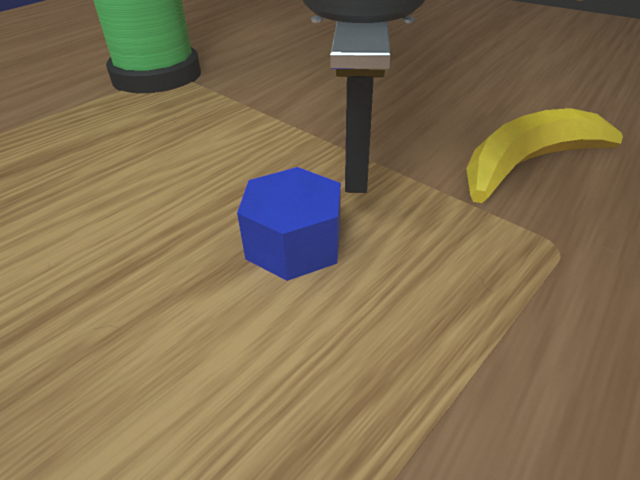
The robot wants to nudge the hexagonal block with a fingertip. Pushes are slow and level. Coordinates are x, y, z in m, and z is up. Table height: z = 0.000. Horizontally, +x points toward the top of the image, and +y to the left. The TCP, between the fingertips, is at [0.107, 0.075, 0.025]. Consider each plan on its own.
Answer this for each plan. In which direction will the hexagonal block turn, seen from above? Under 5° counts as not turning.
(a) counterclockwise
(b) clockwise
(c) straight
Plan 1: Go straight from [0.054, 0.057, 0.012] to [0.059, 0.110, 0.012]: b
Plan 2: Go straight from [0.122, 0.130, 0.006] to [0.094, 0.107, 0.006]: b
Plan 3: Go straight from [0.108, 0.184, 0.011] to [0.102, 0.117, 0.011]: b
